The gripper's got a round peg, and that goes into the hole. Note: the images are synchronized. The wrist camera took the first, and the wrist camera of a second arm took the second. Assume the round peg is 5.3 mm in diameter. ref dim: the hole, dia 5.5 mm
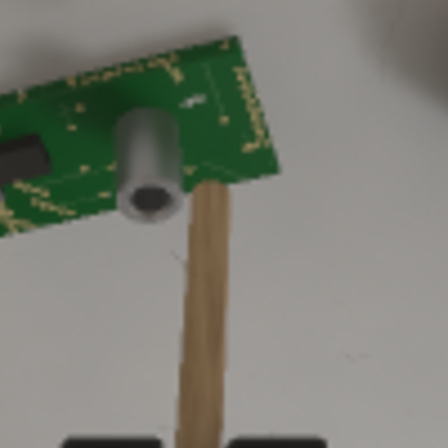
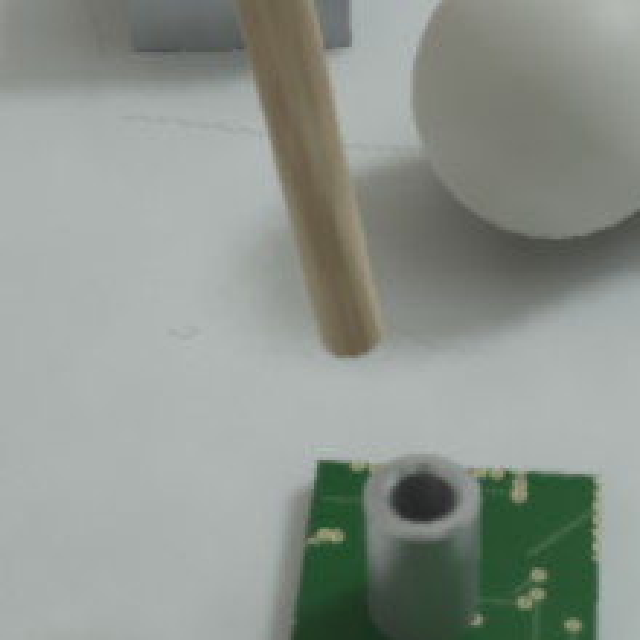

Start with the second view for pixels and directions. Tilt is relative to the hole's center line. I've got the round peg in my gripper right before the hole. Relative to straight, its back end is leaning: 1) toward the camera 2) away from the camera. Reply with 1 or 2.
1
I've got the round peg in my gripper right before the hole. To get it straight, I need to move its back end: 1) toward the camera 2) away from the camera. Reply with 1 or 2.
2
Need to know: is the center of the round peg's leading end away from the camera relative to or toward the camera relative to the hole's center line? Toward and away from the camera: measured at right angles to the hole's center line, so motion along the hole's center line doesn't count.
Away
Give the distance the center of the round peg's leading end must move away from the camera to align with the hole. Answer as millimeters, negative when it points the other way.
-11
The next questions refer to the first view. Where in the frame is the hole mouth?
(150,202)
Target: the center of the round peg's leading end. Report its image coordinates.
(210,193)
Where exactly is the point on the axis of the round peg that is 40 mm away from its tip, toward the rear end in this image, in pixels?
(199,426)
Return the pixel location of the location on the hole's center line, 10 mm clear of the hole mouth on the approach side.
(152,255)
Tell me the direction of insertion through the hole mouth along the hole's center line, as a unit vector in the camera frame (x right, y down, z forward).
[0.00, -0.84, 0.55]
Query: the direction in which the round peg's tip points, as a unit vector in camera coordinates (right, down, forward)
[0.09, -0.78, 0.61]
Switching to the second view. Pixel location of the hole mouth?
(422,492)
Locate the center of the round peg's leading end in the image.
(352,338)
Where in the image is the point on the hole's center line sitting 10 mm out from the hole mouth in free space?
(421,408)
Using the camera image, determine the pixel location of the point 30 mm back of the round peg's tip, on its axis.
(283,43)
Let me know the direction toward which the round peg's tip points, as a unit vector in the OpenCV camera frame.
[0.06, 0.58, 0.82]
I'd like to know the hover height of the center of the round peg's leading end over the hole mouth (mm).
7 mm
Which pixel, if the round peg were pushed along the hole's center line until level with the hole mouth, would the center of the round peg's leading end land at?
(355,400)
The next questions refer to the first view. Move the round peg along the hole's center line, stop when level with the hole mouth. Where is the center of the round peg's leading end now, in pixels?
(207,155)
